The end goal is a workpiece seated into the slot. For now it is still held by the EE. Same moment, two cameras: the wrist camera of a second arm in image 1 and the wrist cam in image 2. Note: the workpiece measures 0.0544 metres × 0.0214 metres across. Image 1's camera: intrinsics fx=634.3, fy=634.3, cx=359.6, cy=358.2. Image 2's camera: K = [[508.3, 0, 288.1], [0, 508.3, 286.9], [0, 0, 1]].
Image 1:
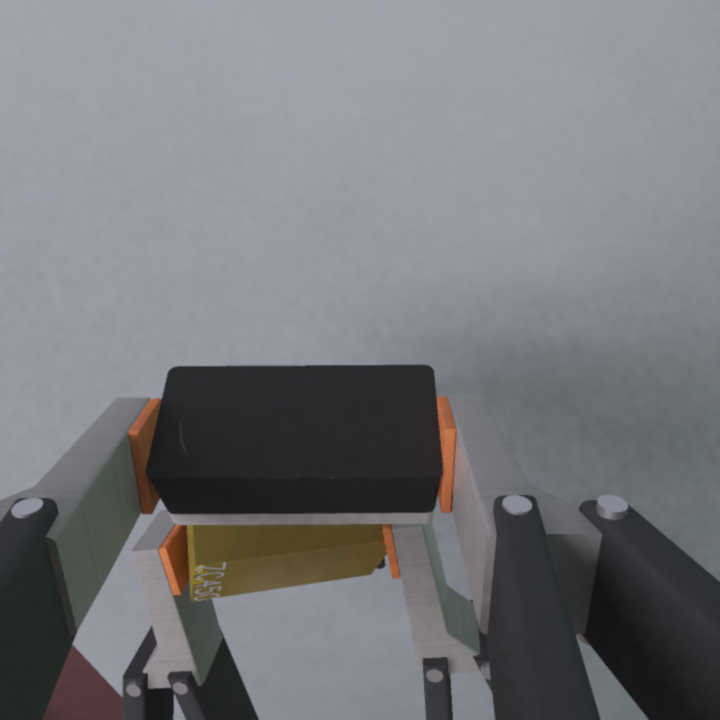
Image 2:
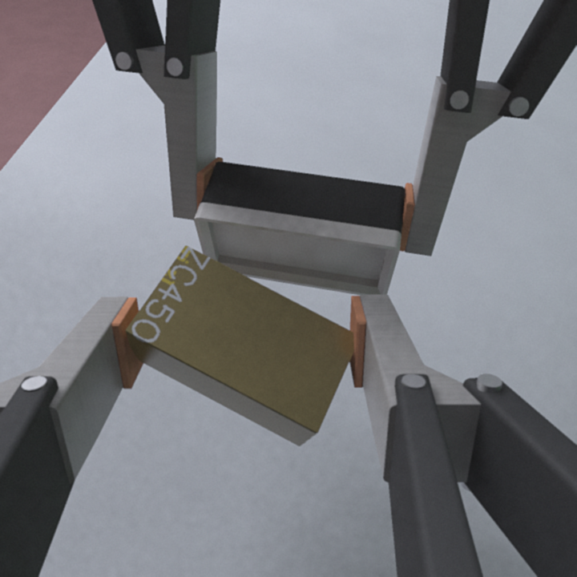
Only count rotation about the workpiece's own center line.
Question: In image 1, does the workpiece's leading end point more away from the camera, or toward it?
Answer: toward
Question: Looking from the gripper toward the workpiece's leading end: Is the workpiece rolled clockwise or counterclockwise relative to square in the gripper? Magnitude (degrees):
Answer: clockwise, 12°
